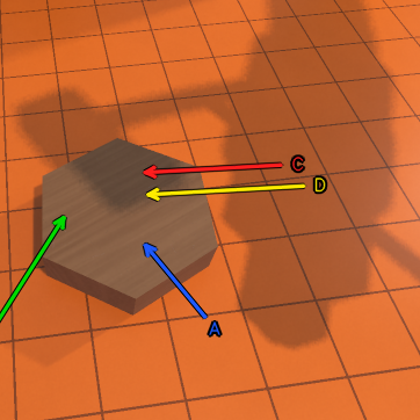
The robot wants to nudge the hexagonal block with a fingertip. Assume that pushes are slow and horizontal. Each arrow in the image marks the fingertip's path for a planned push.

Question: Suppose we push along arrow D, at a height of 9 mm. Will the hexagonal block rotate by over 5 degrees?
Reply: Yes.

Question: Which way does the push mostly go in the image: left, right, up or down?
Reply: left

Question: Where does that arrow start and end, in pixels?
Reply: From (303, 185) to (148, 194)
